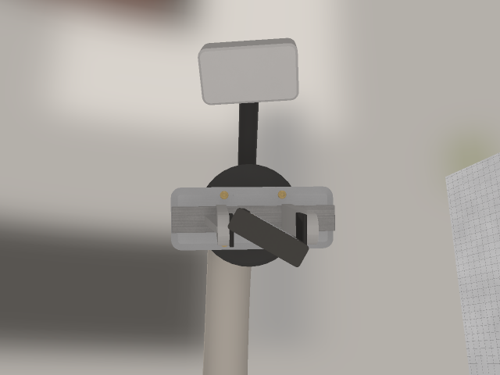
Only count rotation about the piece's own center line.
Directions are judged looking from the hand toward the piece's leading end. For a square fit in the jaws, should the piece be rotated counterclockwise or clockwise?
clockwise

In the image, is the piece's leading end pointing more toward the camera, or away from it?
toward
